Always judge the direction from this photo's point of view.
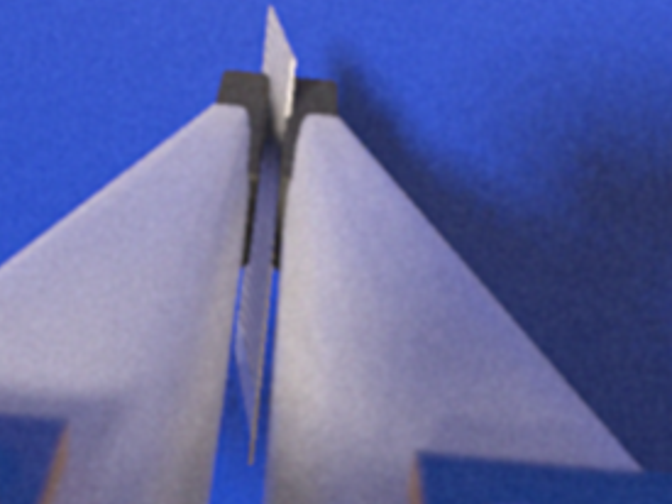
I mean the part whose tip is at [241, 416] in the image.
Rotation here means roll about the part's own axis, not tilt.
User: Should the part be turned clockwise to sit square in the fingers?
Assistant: yes

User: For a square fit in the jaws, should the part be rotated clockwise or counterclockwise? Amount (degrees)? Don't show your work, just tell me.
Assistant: clockwise, 9.0 degrees

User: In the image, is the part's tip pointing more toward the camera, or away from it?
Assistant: away
